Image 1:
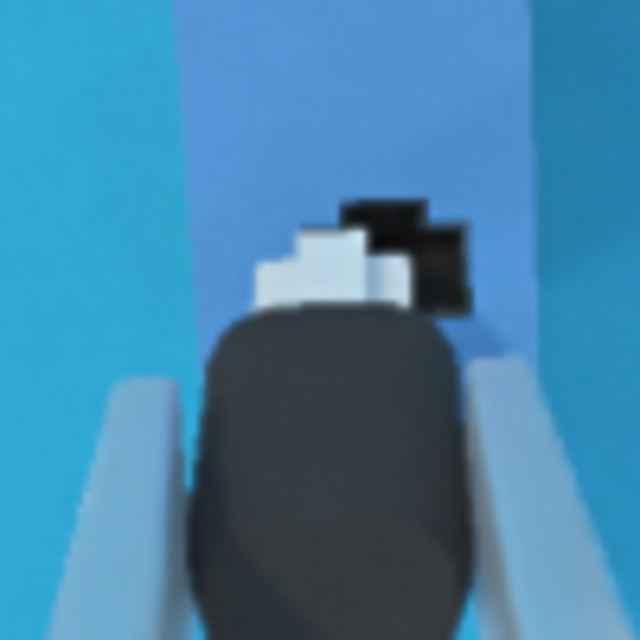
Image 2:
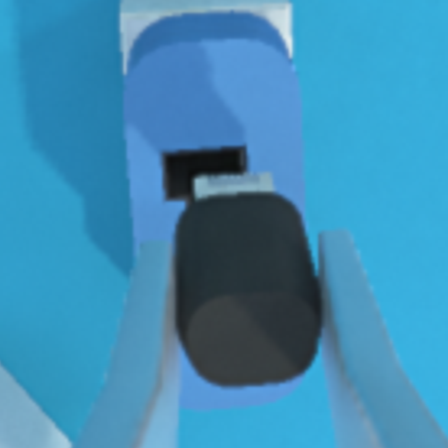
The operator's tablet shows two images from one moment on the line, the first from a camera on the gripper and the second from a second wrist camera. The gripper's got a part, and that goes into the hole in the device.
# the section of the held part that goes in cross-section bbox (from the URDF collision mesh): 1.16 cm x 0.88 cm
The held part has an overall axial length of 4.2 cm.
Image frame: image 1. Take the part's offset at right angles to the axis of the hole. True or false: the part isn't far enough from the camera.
True
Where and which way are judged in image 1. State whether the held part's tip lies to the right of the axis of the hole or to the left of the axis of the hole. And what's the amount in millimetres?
Left, 4.1 mm
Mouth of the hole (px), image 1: [386, 272]
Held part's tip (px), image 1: [334, 295]
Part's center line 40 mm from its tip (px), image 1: [329, 588]
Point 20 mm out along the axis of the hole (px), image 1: [390, 394]
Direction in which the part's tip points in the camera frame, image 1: [0.00, -0.30, 0.95]
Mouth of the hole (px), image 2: [205, 173]
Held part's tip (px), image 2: [233, 194]
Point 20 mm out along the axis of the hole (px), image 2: [209, 229]
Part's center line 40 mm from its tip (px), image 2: [252, 331]
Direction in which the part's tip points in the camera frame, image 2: [-0.08, -0.26, 0.96]
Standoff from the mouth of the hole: 6.1 mm
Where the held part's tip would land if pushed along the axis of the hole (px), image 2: [231, 178]
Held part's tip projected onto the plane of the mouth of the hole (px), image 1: [335, 261]
